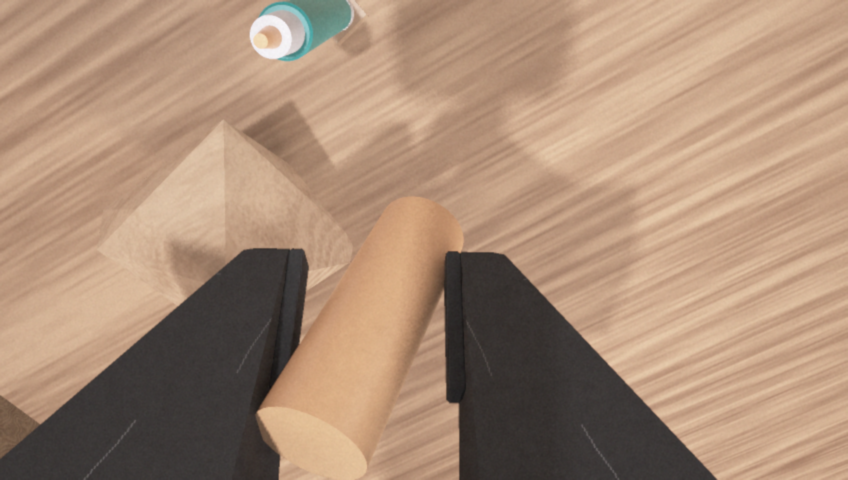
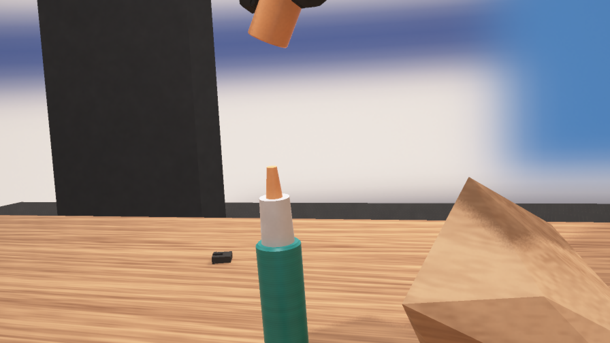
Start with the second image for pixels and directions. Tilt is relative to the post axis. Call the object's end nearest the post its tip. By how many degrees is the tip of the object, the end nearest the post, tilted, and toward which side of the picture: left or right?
25° to the left
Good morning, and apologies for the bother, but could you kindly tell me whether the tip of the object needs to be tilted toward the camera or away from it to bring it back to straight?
Toward
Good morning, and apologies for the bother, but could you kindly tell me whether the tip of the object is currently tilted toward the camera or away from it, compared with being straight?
Away
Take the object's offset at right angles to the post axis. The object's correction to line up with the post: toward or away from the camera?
Toward
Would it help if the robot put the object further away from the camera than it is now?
No
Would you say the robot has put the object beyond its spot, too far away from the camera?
Yes
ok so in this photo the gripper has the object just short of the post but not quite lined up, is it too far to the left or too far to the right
too far to the right
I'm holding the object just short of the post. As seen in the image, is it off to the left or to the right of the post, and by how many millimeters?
To the right, 1.6 mm
